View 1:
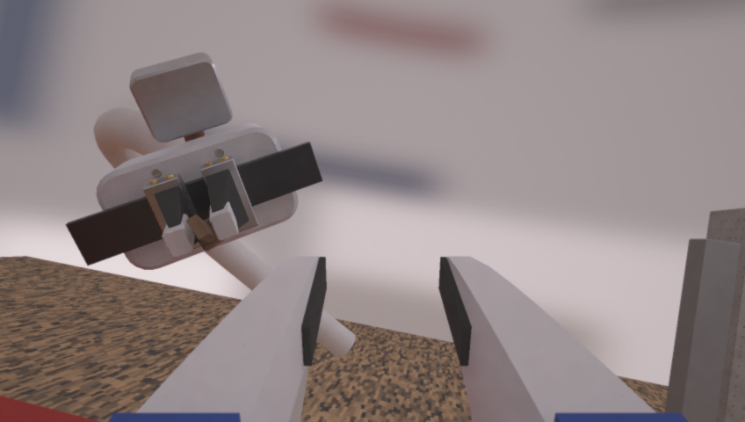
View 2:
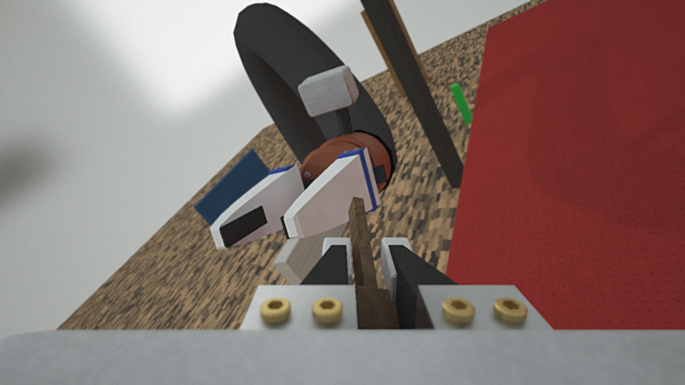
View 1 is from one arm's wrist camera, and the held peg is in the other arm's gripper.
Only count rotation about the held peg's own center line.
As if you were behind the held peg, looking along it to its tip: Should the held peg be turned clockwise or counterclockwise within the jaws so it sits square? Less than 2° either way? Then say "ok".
Counterclockwise

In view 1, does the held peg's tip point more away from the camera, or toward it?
Toward

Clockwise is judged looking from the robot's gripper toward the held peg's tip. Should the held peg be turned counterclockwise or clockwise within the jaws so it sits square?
Counterclockwise
